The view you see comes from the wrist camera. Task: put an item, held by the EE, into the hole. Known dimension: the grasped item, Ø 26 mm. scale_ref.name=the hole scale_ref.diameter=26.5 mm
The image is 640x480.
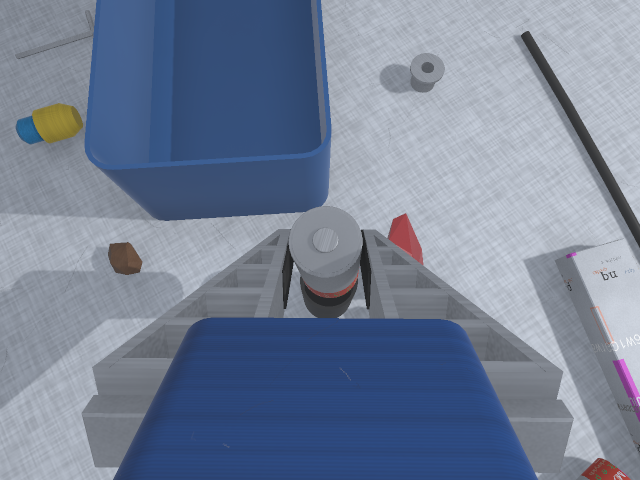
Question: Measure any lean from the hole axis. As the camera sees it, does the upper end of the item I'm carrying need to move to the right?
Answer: Yes
